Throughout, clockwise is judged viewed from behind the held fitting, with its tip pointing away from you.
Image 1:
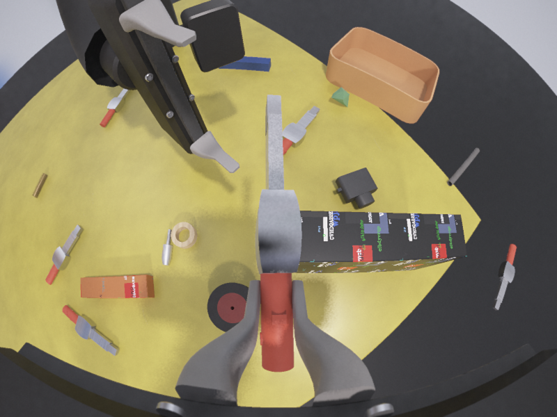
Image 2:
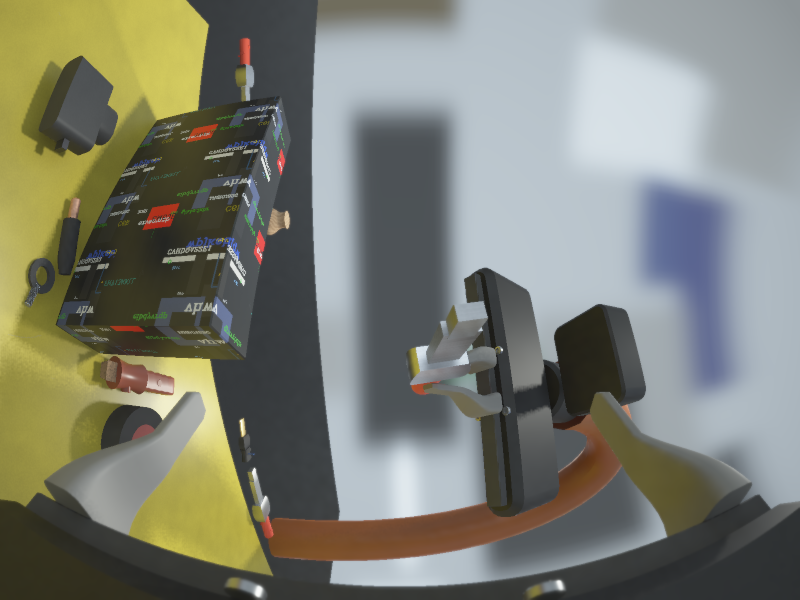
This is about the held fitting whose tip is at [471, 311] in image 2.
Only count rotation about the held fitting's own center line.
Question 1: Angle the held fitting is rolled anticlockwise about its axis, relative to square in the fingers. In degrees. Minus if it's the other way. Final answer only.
-7

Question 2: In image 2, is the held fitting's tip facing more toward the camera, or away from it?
toward
